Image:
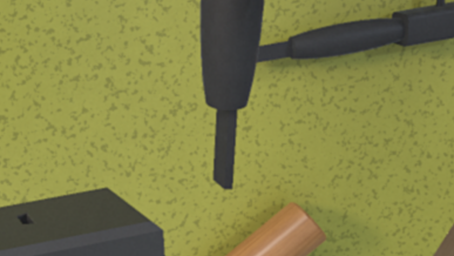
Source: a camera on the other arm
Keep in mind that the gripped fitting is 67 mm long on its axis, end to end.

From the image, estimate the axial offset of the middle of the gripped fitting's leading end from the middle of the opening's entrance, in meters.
0.0019
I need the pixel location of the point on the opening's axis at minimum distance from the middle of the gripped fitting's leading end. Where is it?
(23, 207)
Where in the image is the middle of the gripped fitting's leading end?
(221, 184)
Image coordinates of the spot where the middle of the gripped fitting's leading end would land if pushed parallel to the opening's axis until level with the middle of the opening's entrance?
(222, 195)
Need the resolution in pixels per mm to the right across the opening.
6.5
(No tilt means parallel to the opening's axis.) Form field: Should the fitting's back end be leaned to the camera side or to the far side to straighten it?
The back end should be leaned 9° to the far side.
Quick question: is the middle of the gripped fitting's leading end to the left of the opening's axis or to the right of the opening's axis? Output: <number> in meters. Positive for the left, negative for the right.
-0.0297
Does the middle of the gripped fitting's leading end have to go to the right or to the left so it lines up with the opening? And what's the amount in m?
0.0297 m left
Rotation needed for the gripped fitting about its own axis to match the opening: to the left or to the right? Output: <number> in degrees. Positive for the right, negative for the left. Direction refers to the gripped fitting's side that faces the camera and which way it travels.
-1
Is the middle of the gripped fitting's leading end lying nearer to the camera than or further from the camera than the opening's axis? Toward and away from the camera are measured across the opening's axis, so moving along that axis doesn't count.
Further
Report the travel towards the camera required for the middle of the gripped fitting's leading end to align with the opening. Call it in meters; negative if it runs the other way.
+0.0033
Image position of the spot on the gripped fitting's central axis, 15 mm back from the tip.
(227, 89)
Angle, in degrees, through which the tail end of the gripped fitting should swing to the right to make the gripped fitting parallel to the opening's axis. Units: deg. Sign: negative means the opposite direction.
-4
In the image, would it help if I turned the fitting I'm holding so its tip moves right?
Yes
